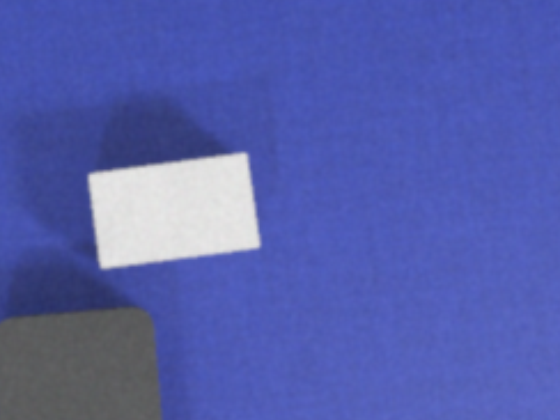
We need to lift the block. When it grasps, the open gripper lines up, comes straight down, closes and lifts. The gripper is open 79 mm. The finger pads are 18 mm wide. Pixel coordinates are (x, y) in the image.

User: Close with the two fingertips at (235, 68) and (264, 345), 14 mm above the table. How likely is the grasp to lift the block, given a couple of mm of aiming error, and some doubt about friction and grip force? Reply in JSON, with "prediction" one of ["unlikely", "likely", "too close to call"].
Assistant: {"prediction": "likely"}
